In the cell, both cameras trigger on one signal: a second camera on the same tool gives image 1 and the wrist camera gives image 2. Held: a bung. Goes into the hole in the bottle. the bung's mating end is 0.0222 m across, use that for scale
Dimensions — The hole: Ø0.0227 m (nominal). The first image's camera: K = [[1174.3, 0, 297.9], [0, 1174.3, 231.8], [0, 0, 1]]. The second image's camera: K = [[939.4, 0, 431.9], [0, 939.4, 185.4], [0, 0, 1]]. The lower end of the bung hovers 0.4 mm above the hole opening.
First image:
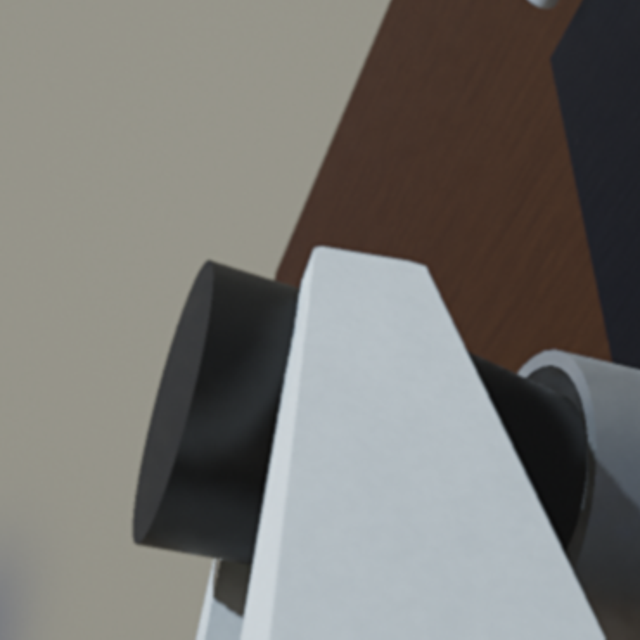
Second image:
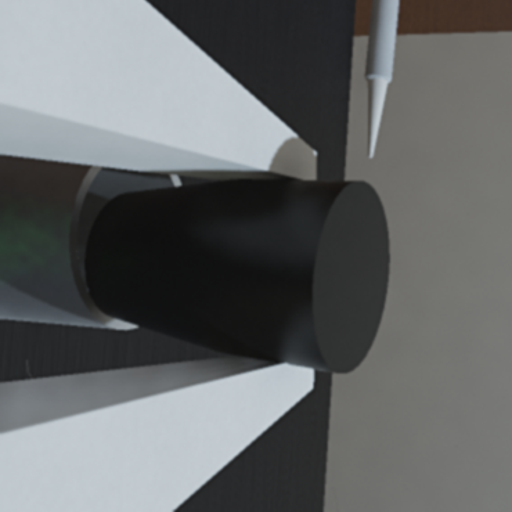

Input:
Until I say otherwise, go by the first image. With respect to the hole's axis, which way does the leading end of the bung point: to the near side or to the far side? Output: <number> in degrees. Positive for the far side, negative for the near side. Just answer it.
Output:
1
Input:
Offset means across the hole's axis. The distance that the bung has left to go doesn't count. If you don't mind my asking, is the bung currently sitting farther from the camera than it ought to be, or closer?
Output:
closer
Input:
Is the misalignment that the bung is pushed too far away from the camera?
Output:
No
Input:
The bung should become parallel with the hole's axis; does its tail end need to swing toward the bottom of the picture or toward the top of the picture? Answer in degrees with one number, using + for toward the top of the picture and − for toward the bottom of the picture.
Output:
-2
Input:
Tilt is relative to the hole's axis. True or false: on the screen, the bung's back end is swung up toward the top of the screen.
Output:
True
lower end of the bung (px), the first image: (538, 489)
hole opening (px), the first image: (527, 489)
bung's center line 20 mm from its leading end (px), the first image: (321, 435)
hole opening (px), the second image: (134, 235)
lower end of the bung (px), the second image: (126, 255)
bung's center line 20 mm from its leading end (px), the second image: (260, 267)
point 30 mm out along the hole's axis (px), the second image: (335, 245)
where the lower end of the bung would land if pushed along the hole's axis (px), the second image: (124, 255)
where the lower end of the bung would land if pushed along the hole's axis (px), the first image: (543, 490)
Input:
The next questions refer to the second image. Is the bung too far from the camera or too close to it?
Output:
Too close to the camera, by 2 mm.
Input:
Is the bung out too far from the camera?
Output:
No
